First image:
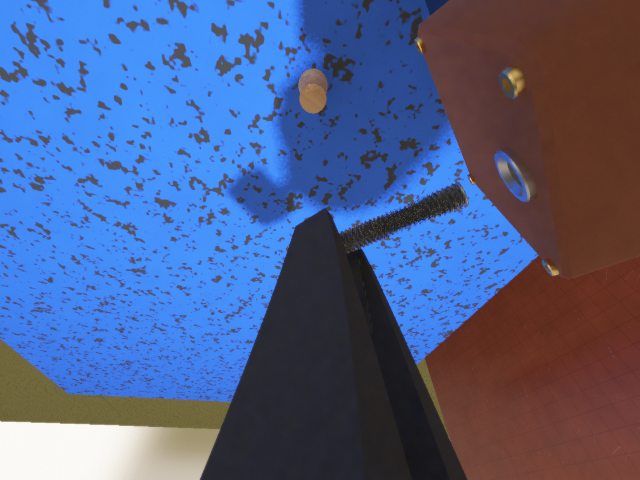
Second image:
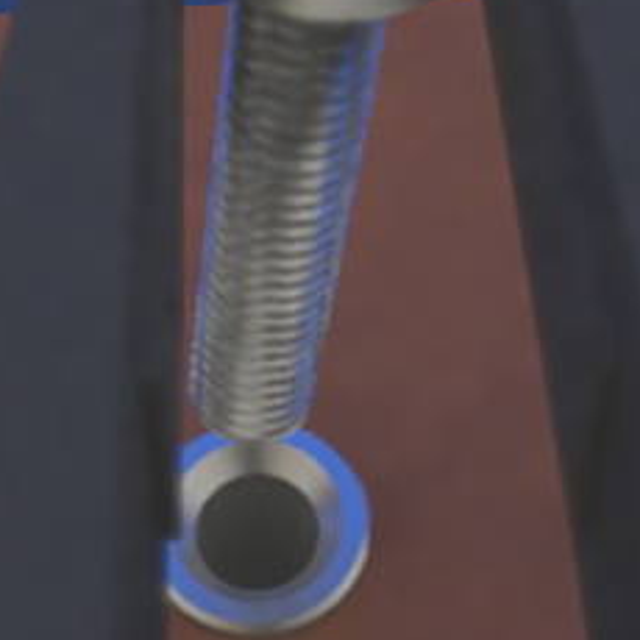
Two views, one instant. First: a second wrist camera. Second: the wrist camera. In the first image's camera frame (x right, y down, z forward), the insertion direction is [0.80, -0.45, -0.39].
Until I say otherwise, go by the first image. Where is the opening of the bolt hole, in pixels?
[510, 177]

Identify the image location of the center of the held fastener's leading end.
[462, 193]

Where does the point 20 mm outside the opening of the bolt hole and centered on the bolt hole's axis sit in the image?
[434, 215]

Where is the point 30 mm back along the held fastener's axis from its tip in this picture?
[364, 234]

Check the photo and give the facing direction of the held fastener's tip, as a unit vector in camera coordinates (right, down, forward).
[0.87, -0.37, -0.32]

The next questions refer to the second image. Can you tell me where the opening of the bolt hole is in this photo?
[256, 518]

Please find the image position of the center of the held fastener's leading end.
[250, 393]

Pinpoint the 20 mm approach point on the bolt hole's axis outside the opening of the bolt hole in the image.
[245, 344]

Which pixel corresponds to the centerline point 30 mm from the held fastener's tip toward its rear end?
[299, 72]

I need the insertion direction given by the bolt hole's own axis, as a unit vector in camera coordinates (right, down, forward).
[0.03, 0.75, 0.66]

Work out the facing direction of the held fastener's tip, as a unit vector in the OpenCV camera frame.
[-0.08, 0.75, 0.65]

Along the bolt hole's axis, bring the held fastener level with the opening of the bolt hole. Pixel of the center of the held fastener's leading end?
[256, 483]

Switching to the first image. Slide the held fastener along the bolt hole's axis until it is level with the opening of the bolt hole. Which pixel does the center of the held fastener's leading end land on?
[504, 172]

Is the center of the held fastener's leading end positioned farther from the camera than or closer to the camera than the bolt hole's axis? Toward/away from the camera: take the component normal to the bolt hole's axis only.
farther

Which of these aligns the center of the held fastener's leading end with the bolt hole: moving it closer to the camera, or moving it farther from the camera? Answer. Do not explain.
closer

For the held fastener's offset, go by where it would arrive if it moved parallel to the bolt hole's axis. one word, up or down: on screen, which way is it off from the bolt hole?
up

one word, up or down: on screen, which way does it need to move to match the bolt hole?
down

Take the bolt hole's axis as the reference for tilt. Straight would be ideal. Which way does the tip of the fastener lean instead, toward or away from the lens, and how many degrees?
Away from the lens, 5°

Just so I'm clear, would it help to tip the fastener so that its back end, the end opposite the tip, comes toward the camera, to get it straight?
No

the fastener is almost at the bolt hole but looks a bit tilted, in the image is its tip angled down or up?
its tip is angled down.
